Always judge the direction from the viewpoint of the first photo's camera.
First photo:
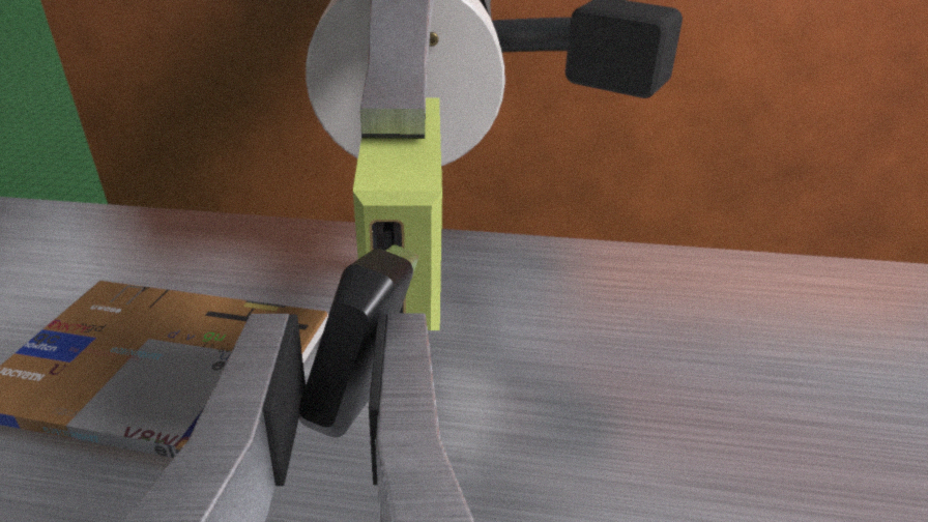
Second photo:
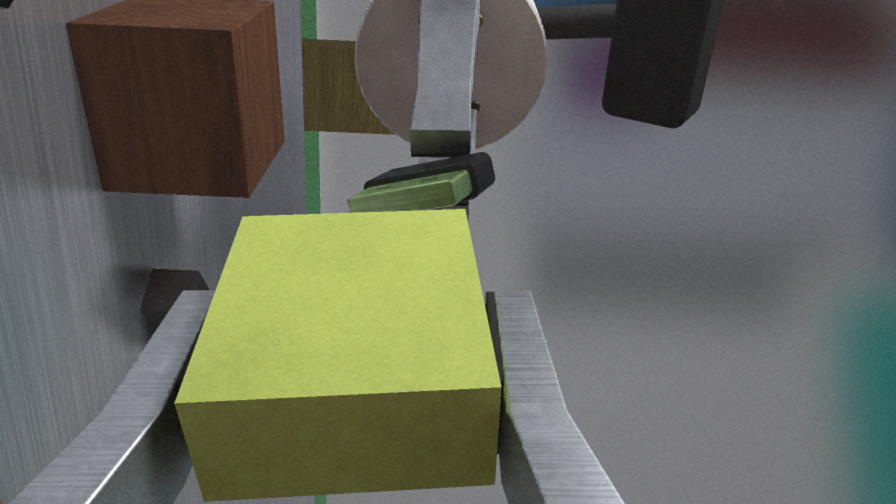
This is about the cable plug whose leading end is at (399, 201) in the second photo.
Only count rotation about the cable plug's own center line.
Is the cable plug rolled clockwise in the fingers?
Yes

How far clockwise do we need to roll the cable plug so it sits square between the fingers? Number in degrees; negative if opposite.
-19
